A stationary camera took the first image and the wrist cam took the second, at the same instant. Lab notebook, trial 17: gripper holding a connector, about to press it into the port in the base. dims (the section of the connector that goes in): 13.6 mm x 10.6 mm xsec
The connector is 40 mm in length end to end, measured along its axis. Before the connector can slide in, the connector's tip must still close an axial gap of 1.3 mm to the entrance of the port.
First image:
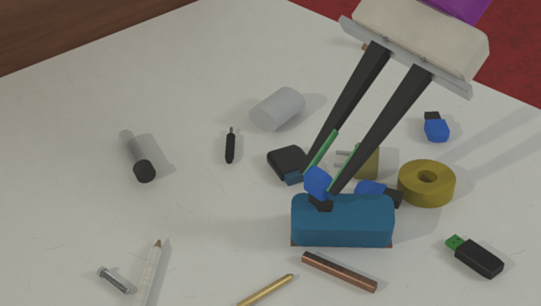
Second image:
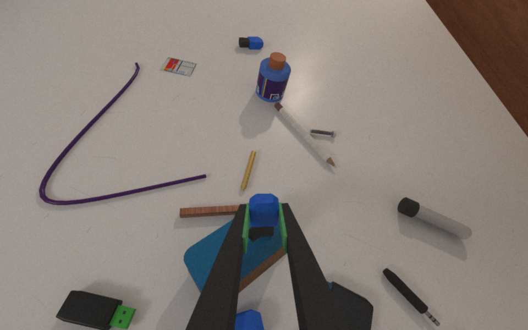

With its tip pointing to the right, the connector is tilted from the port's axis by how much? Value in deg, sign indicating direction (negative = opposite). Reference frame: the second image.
0

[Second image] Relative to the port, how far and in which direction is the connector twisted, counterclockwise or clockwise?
It's twisted 38° clockwise.

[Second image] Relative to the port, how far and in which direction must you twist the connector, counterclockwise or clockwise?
Twist it 38° counterclockwise.
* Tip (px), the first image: [317, 200]
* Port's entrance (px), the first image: [324, 206]
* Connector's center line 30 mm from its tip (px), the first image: [318, 179]
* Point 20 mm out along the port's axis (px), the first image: [325, 192]
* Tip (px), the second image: [264, 230]
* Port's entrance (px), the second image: [255, 232]
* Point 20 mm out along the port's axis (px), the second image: [254, 217]
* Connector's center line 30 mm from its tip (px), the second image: [264, 207]
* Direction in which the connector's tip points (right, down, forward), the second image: [0.02, 0.74, 0.67]
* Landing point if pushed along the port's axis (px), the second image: [264, 231]
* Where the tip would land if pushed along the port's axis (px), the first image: [317, 201]

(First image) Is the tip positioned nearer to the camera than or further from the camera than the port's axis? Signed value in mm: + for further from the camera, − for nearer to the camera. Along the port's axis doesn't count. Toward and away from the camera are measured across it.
4
